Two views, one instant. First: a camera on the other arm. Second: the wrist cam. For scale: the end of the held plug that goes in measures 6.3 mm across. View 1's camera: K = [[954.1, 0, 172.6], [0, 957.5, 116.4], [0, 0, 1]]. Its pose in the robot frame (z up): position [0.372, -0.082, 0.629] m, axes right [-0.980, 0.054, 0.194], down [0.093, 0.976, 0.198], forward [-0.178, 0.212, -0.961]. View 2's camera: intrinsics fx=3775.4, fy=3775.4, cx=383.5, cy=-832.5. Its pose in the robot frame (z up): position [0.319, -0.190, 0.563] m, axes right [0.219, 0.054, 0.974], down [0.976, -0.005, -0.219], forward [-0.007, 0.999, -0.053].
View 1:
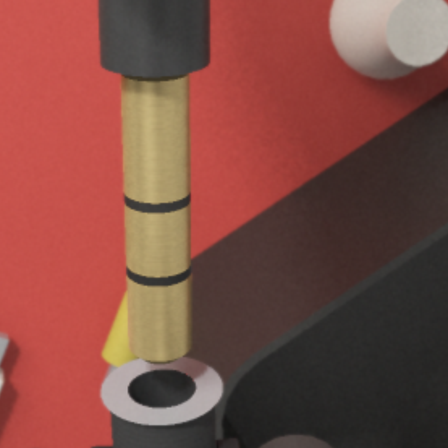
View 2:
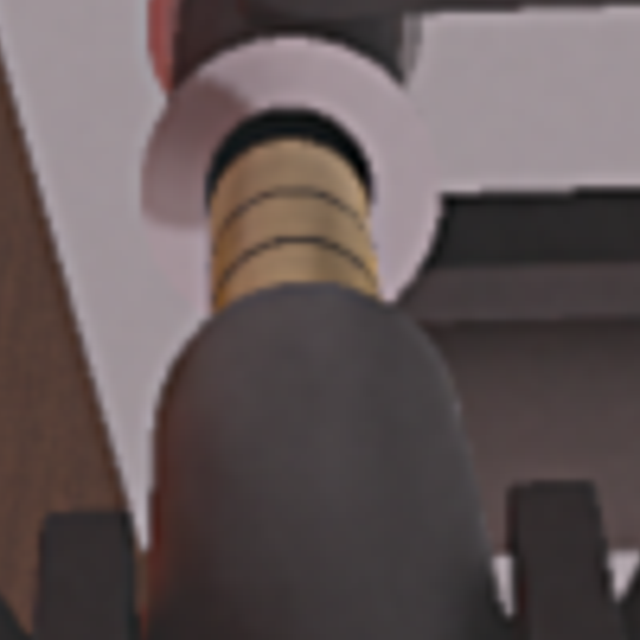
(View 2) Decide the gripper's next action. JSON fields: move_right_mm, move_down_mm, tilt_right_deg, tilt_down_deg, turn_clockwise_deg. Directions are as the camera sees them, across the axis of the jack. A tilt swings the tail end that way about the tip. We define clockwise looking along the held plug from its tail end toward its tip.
{"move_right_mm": 0.1, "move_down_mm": 0.0, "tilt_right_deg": -1, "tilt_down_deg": 1, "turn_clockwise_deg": 0}
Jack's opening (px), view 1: [161, 388]
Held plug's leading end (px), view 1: [160, 352]
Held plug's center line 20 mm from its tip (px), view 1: [156, 165]
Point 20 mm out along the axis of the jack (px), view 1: [153, 205]
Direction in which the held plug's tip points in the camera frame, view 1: [0.01, 0.95, 0.31]
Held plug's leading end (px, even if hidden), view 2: [288, 215]
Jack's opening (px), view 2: [289, 189]
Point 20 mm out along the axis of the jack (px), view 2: [294, 332]
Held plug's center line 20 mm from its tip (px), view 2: [299, 352]
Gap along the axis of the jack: 4 mm
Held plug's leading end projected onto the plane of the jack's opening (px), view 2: [287, 189]
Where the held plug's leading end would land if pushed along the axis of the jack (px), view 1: [161, 387]
